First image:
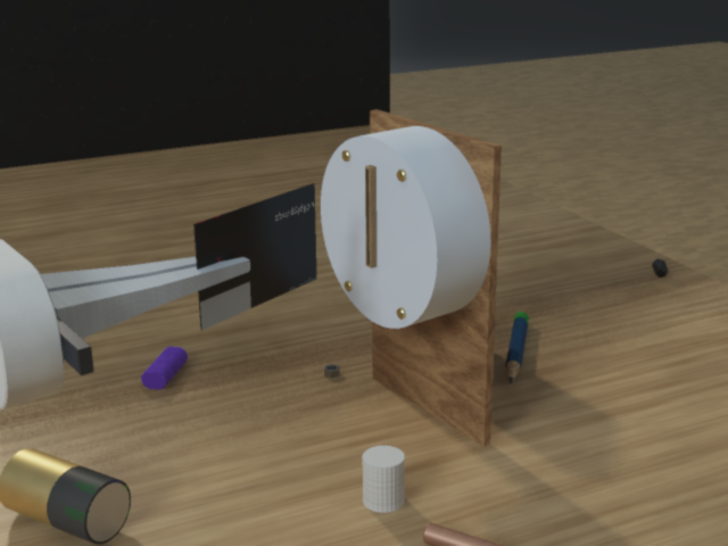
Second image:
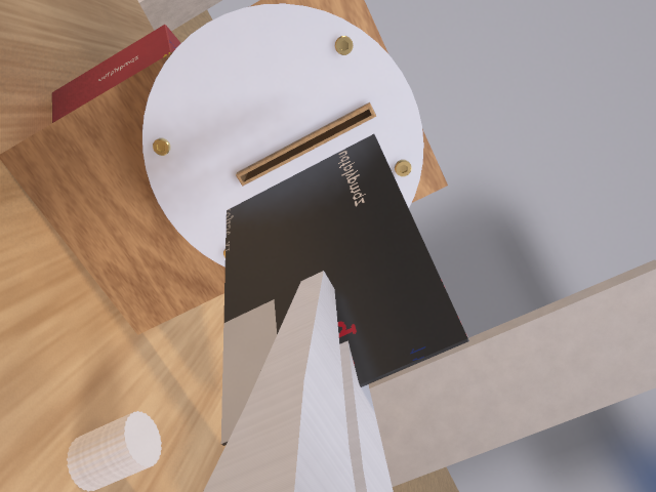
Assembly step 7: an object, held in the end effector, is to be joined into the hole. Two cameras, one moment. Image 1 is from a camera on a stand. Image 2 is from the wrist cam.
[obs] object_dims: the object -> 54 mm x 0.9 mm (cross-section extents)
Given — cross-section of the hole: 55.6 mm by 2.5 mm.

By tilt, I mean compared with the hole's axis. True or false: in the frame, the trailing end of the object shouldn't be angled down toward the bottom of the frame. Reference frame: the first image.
True

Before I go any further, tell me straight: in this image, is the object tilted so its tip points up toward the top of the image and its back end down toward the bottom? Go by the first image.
Yes

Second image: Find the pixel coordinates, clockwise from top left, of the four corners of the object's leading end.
(229,208), (370,135), (371,137), (231,210)

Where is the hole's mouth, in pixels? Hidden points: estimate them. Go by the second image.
(304,146)

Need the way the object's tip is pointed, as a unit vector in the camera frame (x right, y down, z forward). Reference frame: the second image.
[-0.14, -0.61, 0.78]

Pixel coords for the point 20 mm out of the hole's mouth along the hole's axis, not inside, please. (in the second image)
(302,160)

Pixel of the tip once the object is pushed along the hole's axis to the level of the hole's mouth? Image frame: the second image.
(303,148)

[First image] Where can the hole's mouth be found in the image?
(367,218)

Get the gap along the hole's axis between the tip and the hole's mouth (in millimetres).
34.8 mm

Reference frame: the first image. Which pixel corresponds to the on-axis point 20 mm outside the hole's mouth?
(337,225)

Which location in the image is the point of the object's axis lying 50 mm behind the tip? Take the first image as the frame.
(250,257)

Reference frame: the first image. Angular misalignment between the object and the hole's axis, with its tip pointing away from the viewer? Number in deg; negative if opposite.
15

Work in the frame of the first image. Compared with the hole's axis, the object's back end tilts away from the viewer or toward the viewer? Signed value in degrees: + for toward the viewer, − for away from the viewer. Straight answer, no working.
15

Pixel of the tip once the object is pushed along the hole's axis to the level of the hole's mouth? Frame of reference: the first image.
(368,219)

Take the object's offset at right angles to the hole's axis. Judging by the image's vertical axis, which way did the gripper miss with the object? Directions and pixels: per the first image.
Down

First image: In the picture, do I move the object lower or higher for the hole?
Move it higher in the picture.

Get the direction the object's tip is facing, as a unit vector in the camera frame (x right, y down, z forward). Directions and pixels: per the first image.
[0.62, -0.29, 0.73]

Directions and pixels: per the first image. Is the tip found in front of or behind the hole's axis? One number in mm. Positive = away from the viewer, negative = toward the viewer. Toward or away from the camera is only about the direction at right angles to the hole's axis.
-0.1

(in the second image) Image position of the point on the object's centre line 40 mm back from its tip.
(313,250)

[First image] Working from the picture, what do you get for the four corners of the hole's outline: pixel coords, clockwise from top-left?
(365,168), (368,169), (369,265), (366,264)

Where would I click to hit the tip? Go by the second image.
(298,173)

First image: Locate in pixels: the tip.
(315,231)

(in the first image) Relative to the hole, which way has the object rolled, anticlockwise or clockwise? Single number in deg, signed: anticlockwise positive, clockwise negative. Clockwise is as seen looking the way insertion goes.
0
